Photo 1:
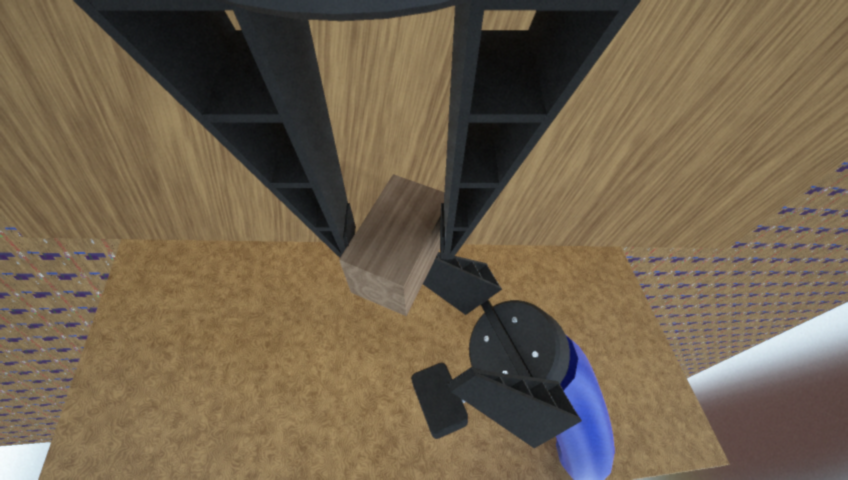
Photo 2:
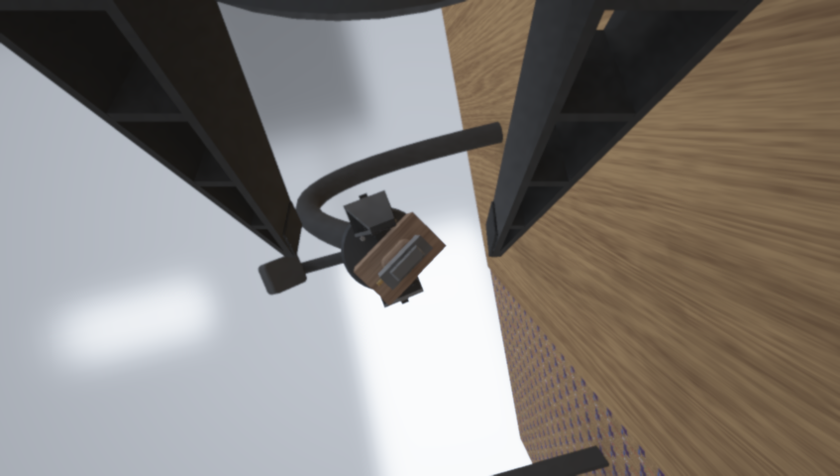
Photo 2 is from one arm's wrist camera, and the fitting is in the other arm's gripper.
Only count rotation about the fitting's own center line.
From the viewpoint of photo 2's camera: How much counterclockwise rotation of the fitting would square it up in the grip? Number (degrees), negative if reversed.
-24
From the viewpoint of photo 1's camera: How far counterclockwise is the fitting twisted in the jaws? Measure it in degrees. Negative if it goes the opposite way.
-24
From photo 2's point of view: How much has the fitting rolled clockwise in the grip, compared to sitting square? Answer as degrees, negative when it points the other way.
-24
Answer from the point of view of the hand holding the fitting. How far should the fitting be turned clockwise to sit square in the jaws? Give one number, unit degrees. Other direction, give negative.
-24
